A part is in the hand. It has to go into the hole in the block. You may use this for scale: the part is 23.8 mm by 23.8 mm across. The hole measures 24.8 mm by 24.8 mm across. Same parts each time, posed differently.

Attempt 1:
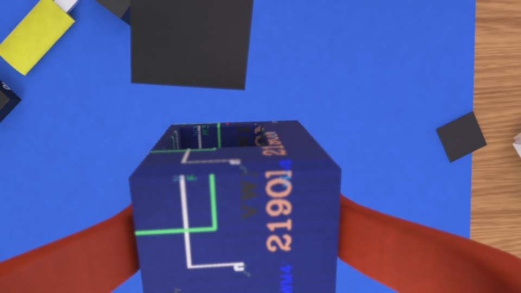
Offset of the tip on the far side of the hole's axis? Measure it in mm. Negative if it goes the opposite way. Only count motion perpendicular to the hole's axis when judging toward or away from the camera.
-6.0
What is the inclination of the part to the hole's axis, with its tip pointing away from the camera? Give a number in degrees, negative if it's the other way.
4
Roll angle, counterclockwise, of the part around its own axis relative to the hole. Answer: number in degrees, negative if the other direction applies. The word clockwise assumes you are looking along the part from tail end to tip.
12
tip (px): x=185, y=77
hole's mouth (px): x=218, y=135
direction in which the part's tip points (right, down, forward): [-0.11, 0.94, 0.32]
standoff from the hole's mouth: 16.1 mm

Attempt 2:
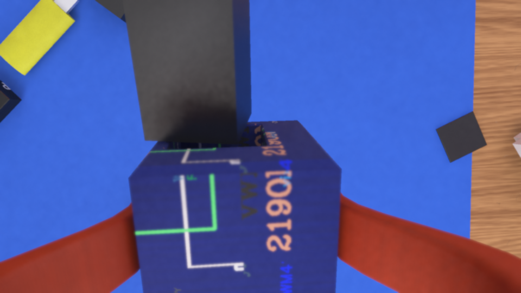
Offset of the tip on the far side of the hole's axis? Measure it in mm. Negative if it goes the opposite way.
3.0
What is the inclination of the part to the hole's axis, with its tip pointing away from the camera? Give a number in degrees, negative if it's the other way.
9
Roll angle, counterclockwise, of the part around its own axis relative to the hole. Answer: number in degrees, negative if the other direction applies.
-11
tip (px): x=203, y=125
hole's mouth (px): x=218, y=135
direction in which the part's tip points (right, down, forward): [0.01, 0.91, 0.42]
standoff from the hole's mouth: 2.2 mm

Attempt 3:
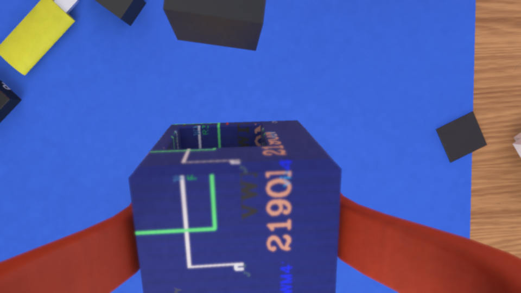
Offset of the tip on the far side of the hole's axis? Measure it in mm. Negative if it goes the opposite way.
6.6
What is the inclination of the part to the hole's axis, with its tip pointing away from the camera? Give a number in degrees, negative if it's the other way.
-16
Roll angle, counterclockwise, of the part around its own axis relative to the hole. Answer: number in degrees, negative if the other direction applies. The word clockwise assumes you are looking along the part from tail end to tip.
0
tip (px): x=215, y=32
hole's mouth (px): x=218, y=135
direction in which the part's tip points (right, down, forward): [-0.11, 0.99, -0.01]
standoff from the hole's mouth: 26.9 mm

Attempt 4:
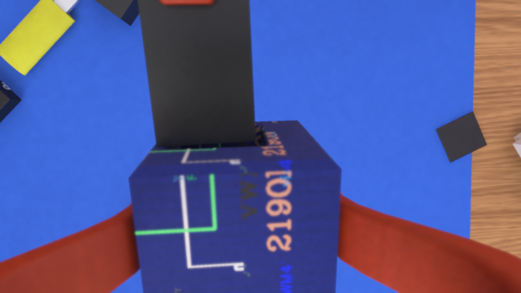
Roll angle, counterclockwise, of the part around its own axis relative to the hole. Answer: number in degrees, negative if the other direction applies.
1
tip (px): x=208, y=132
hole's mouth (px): x=218, y=135
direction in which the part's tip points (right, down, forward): [0.04, 0.96, 0.28]
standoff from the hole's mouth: 0.8 mm

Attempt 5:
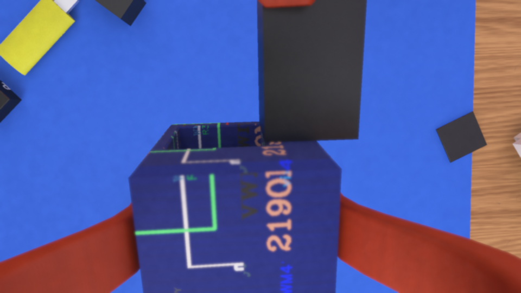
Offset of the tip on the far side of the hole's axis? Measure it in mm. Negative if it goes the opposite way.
3.2
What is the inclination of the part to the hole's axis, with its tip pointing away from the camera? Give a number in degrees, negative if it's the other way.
0
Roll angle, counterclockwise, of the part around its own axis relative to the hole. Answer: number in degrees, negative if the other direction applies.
-1
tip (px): x=303, y=130
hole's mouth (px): x=218, y=135
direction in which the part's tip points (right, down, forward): [0.02, 0.96, 0.28]
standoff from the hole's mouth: 0.2 mm

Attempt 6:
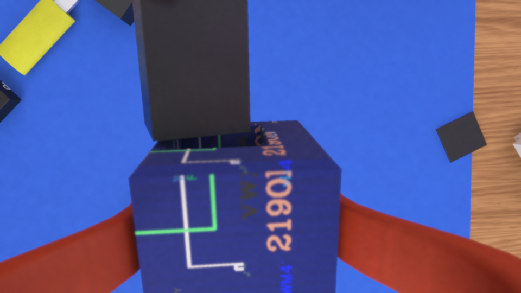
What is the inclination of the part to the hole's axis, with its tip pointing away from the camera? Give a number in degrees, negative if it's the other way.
-1
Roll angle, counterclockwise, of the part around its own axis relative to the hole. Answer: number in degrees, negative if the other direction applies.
18
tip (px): x=194, y=127
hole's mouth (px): x=218, y=135
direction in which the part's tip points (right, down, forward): [0.01, 0.97, 0.26]
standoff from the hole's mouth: 2.3 mm

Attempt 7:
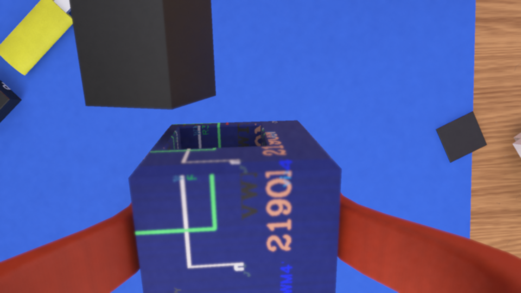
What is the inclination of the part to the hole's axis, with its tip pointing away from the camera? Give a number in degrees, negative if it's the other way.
0
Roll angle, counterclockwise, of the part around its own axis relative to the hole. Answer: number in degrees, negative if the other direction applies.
-22
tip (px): x=156, y=100
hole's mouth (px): x=218, y=135
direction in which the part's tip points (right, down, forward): [0.02, 0.96, 0.28]
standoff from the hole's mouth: 9.9 mm

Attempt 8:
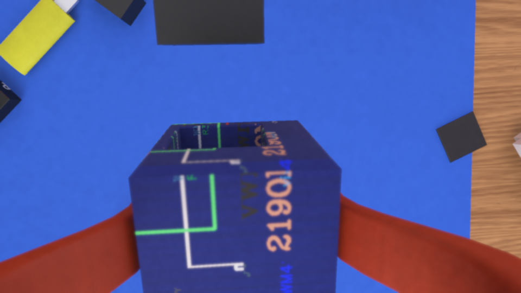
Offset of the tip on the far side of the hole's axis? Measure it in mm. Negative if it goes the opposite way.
0.0
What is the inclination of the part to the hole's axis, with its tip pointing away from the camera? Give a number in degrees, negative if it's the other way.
0
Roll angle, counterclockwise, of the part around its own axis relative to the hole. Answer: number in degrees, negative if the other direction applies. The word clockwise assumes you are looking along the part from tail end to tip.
0
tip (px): x=214, y=44
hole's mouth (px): x=218, y=135
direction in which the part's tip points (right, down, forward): [0.02, 0.96, 0.28]
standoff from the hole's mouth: 23.8 mm
